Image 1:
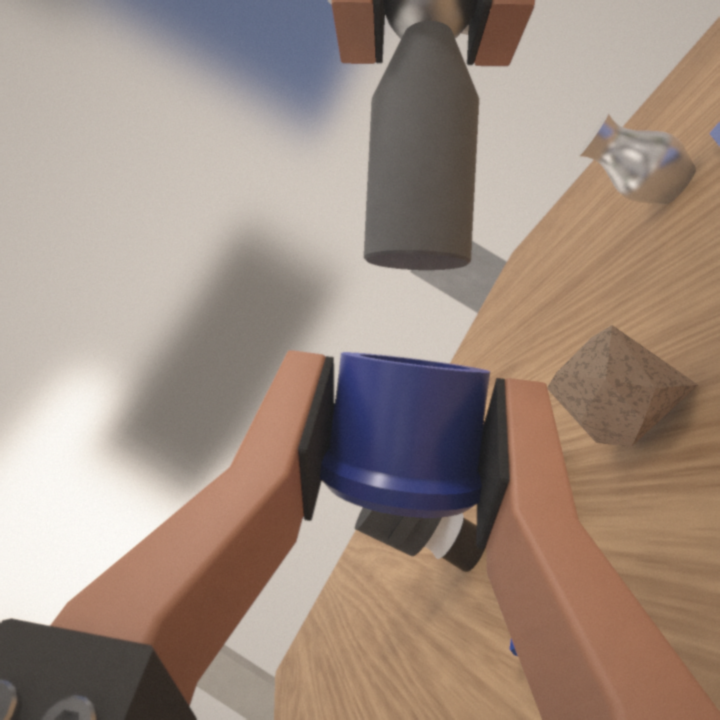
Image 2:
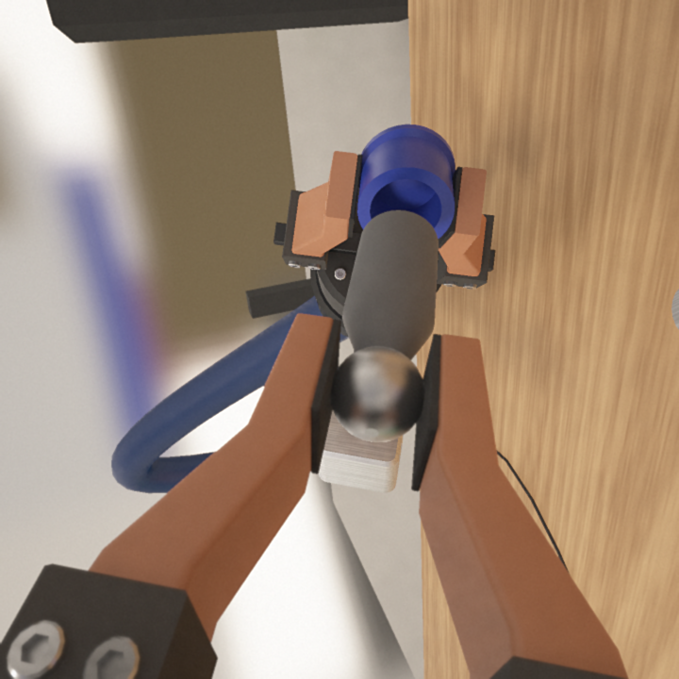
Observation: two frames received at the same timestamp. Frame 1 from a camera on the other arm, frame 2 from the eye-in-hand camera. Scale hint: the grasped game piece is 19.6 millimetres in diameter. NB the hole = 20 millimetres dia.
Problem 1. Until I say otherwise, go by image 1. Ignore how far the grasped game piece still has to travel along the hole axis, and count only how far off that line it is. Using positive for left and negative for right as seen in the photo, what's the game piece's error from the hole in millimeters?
+1.9 mm

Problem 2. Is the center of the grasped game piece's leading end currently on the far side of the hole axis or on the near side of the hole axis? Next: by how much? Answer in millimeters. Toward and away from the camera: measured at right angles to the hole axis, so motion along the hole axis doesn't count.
2.0 mm to the far side

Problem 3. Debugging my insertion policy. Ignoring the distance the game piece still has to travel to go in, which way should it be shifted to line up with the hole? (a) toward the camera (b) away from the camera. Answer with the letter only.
a

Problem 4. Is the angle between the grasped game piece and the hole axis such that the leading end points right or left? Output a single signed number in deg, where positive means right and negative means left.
4

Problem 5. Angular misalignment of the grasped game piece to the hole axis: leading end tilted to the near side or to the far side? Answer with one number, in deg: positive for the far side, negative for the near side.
-2

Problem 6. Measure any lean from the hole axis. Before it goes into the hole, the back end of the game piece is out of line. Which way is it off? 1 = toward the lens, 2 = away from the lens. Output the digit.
2
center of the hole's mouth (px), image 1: (414, 361)
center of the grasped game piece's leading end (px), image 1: (416, 262)
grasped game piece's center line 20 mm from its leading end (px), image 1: (422, 153)
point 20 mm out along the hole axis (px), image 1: (428, 251)
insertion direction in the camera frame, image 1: [-0.12, 0.99, 0.04]
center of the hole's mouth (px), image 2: (405, 211)
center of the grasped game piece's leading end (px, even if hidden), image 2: (399, 243)
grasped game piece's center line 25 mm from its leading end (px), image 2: (389, 308)
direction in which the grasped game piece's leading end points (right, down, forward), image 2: [0.17, -0.69, 0.70]
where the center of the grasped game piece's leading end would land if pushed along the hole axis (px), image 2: (399, 204)
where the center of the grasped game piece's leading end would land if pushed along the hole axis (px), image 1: (404, 359)
